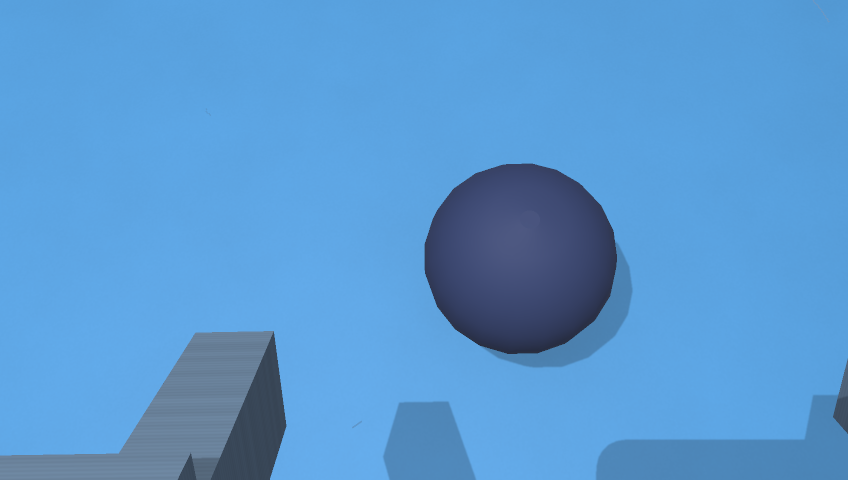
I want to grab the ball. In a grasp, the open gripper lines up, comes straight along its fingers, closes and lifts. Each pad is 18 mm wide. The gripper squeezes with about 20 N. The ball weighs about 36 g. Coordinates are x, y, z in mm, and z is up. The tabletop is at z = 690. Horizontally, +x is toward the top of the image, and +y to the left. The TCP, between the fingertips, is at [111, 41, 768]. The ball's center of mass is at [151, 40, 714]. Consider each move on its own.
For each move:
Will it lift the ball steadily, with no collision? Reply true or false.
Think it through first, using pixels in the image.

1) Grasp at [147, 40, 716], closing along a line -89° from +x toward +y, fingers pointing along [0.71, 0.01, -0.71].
Open fingertips: [342, 272] and [696, 264]
Their height above the table: 26 mm
Way in: clear.
The fingers overlap it by 20 mm from their tips.
Width at the pads: 46 mm
Once gripped, the pads press on it about 15° from head-on.
Weight: about 36 g
Center of mass: [518, 258]
The pads can hold that.
Answer: true

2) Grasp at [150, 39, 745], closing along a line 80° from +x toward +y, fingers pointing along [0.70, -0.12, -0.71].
Open fingertips: [335, 182] and [752, 240]
Their height above the table: 55 mm
Way in: clear.
Between the pads: nothing. They close 1 mm short of it.
Answer: false

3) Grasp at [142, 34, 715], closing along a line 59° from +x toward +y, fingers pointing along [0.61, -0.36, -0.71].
Open fingertips: [391, 208] and [710, 379]
Their height above the table: 25 mm
Way in: clear.
The fingers overlap it by 20 mm from their tips.
Width at the pads: 46 mm
Once gripped, the pads press on it about 15° from head-on.
Weight: about 36 g
Center of mass: [518, 258]
The pads can hold that.
Answer: true

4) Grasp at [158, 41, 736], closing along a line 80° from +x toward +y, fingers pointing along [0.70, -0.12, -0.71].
Open fingertips: [334, 169] and [719, 222]
Their height above the table: 46 mm
Way in: clear.
The fingers overlap it by 11 mm from their tips.
They meet a corner or a slope.
That's too steep for friction to hold.
Answer: false

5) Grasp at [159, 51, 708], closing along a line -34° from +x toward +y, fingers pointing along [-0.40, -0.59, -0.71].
Open fingertips: [377, 374] and [554, 120]
Their height above the table: 18 mm
Way in: clear.
The fingers overlap it by 18 mm from their tips.
Width at the pads: 44 mm
Once gripped, the pads press on it about 20° from head-on.
Weight: about 36 g
Center of mass: [518, 258]
The pads can hold that.
Answer: true

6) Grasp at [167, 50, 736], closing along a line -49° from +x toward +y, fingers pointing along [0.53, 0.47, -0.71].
Open fingertips: [332, 277] and [609, 53]
Their height above the table: 46 mm
Way in: clear.
The fingers overlap it by 10 mm from their tips.
They meet a corner or a slope.
That's too steep for friction to hold.
Answer: false

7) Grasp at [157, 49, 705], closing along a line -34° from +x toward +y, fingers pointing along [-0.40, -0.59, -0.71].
Open fingertips: [385, 382] and [559, 129]
Their height above the table: 15 mm
Way in: clear.
The fingers overlap it by 22 mm from their tips.
Width at the pads: 45 mm
Once gripped, the pads press on it about 20° from head-on.
Weight: about 36 g
Center of mass: [518, 258]
The pads can hold that.
Answer: true

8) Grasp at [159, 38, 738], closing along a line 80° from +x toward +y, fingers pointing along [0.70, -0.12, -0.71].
Open fingertips: [345, 162] and [735, 215]
Their height above the table: 48 mm
Way in: clear.
The fingers overlap it by 9 mm from their tips.
They meet a corner or a slope.
That's too steep for friction to hold.
Answer: false
